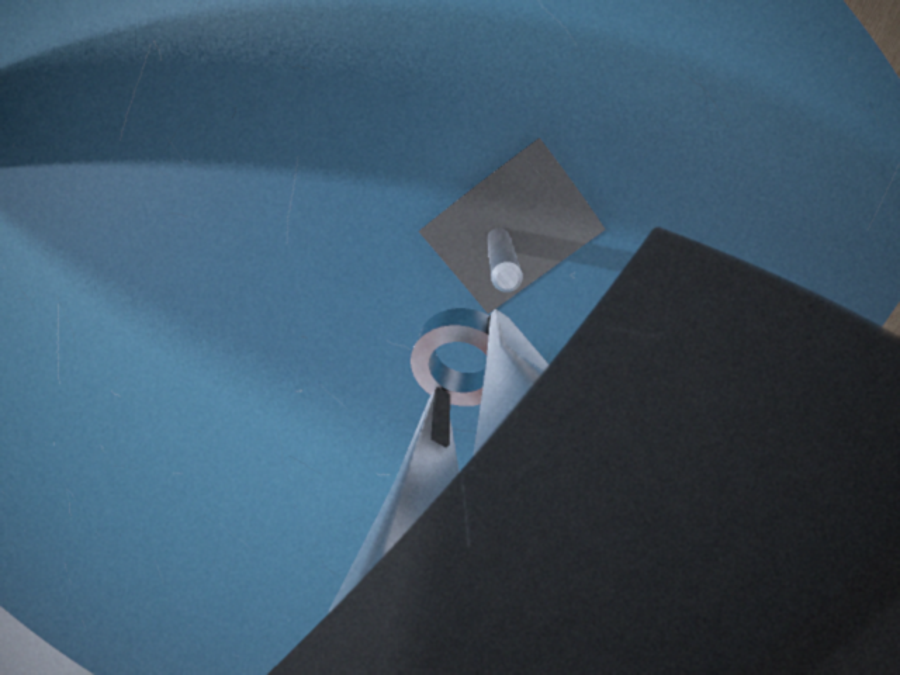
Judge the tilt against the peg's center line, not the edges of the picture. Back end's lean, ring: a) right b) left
b
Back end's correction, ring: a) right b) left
a
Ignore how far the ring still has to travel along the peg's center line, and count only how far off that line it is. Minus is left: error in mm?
-16 mm
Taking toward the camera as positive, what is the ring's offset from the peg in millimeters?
-21 mm
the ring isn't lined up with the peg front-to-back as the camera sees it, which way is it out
back, away from the camera
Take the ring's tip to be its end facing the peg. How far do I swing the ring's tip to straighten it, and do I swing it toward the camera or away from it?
9°, away from the camera
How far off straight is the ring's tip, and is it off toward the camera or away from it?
9°, toward the camera
